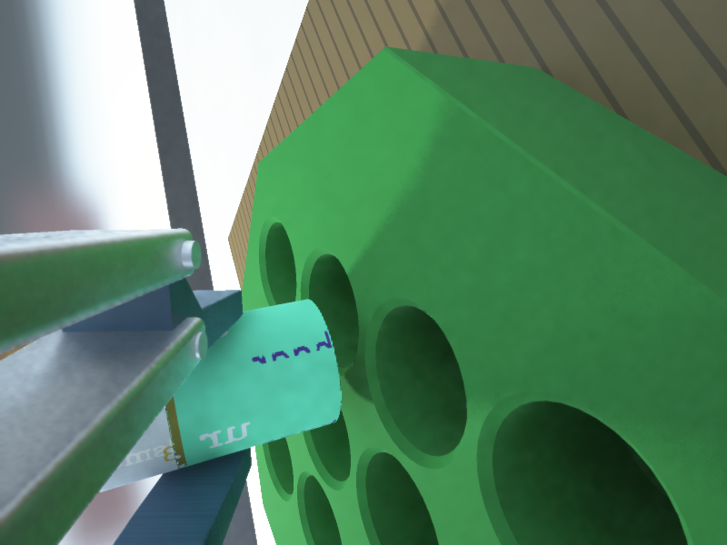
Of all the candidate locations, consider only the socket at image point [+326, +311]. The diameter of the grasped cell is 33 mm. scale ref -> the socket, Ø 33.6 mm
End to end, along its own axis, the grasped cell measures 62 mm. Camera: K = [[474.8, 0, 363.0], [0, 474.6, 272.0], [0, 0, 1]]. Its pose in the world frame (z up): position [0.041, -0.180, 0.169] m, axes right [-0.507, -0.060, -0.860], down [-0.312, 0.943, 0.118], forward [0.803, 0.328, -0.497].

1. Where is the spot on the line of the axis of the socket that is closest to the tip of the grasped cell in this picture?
(301, 316)
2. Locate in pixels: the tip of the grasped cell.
(319, 359)
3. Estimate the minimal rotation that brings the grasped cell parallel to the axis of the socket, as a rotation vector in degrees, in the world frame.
[5, -7, 0]
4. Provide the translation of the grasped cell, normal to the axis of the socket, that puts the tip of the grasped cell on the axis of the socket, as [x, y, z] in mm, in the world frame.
[12.7, -7.3, 0.0]
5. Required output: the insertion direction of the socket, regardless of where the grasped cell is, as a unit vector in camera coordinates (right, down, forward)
[0.86, -0.12, 0.50]
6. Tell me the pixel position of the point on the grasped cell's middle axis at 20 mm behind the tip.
(243, 378)
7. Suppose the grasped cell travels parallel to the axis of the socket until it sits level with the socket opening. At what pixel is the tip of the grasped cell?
(346, 353)
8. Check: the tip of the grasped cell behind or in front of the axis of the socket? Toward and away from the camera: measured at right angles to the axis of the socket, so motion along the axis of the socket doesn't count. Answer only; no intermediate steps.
In front
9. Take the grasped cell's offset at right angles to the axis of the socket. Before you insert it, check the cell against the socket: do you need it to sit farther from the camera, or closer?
Farther
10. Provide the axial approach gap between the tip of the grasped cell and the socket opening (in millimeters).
8.0
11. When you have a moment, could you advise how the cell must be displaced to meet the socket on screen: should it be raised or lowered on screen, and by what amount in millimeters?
Raised, 12.6 mm
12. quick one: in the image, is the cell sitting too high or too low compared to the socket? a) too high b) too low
b
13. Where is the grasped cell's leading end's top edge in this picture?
(307, 299)
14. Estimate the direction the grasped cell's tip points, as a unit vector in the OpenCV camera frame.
[0.91, -0.16, 0.37]
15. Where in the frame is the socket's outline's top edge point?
(315, 256)
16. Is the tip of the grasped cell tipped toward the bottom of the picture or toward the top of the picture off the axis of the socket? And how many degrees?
1 deg up
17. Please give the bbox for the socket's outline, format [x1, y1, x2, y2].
[303, 254, 354, 368]
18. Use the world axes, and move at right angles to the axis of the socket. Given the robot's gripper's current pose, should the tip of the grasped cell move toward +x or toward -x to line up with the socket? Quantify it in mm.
12.7 mm +x
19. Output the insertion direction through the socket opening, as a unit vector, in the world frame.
[0.00, 0.00, -1.00]
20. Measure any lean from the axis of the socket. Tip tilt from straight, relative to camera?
8° toward the camera.
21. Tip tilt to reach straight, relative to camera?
8° away from the camera.
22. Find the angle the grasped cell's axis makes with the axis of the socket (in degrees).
8
